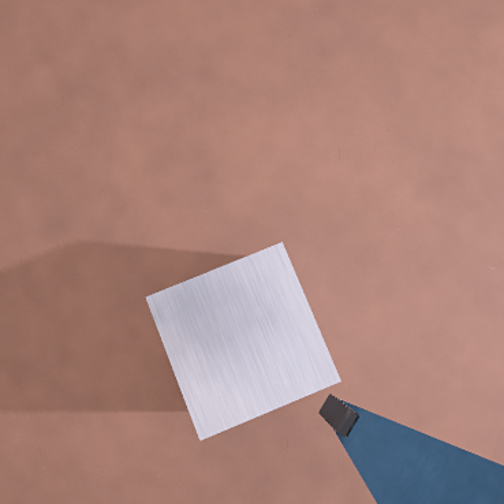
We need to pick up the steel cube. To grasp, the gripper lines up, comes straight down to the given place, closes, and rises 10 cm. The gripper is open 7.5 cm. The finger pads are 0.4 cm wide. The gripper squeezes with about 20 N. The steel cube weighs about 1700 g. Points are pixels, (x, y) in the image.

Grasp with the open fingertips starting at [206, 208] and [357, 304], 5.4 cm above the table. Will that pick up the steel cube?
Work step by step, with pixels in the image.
Way in: clear.
The fingers overlap it by 0.6 cm from their tips.
They meet a corner or a slope.
That's too steep for friction to hold.
Answer: No.
